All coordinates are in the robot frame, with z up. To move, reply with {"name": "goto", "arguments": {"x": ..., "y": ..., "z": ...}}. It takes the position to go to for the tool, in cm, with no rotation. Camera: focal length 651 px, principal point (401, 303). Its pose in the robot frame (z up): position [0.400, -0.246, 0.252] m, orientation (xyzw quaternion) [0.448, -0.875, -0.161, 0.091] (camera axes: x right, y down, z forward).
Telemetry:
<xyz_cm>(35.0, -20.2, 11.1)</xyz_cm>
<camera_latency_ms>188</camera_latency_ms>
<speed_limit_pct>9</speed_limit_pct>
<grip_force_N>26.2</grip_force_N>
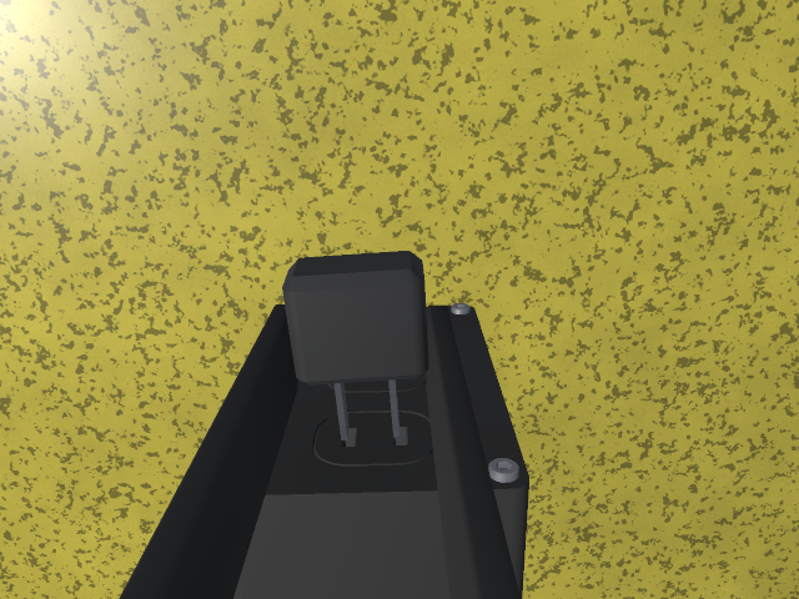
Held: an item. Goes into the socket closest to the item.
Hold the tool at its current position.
{"name": "goto", "arguments": {"x": 35.0, "y": -20.2, "z": 11.1}}

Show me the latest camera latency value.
188 ms

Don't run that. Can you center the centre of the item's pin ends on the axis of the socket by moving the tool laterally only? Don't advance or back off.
{"name": "goto", "arguments": {"x": 34.9, "y": -20.3, "z": 11.2}}
